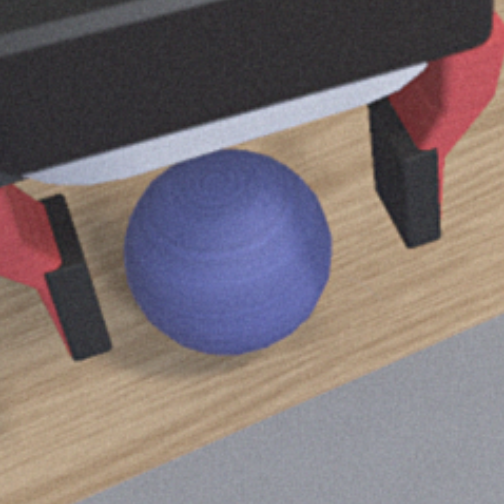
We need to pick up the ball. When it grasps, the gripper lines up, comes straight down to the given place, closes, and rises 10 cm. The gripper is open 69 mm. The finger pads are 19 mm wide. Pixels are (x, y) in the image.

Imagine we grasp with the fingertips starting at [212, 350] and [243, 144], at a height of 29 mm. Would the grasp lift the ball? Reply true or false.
true
